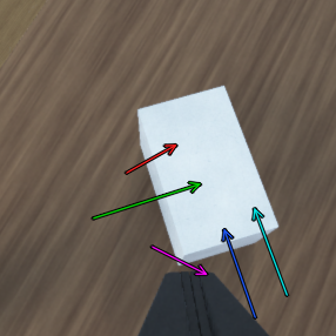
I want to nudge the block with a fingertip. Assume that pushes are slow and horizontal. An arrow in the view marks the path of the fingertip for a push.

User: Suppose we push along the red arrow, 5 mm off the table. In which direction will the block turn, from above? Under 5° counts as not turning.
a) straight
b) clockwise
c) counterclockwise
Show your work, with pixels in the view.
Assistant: The push goes from (126, 172) to (175, 145).
In the view, it goes mostly right.
The center of mass is at (200, 180). Projected to the push's height, it's at (196, 190).
The push's line passes above the center of mass.
Pushing right, above the center of mass, turns it clockwise.
Answer: b
